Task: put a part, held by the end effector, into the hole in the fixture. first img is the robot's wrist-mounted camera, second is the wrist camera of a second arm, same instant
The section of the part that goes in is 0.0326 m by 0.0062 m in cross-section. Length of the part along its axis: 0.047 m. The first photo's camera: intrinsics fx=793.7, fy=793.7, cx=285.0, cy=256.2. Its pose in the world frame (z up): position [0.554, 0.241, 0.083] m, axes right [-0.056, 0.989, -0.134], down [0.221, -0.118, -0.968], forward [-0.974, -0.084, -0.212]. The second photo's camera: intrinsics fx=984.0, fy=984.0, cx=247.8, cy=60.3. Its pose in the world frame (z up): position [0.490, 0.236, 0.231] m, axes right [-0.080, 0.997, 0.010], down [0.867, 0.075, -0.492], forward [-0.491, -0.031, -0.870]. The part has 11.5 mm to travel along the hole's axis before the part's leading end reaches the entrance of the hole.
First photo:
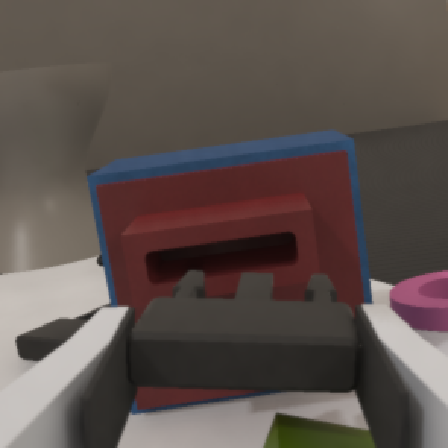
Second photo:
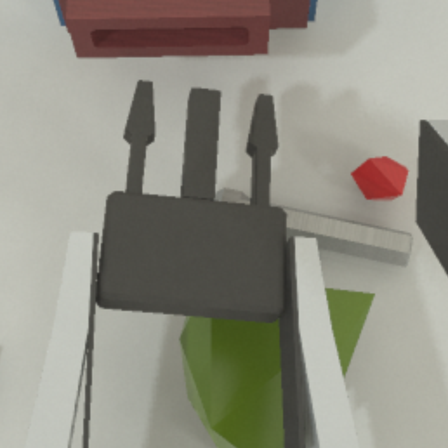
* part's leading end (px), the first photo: (257, 286)
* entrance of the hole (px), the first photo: (222, 258)
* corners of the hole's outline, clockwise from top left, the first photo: (143, 252), (295, 230), (299, 264), (149, 285)
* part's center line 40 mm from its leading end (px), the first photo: (245, 349)
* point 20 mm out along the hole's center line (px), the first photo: (219, 279)
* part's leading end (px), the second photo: (204, 94)
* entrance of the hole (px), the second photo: (170, 37)
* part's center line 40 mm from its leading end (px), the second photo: (191, 274)
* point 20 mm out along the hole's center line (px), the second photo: (169, 120)
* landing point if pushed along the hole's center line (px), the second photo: (204, 48)
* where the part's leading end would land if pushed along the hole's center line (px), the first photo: (256, 274)

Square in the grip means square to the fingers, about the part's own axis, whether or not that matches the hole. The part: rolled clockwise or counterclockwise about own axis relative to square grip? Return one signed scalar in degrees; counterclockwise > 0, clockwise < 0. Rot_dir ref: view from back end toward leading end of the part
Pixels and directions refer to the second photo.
-1

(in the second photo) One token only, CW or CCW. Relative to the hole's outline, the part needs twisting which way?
CCW

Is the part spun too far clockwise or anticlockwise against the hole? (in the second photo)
clockwise

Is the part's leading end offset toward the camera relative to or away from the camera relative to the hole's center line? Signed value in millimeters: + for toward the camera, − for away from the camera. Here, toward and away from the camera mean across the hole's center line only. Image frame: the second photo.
-4.4

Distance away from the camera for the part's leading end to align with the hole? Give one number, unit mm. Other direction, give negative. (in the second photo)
-4.4

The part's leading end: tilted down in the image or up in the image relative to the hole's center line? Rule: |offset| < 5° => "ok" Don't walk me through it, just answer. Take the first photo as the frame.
ok
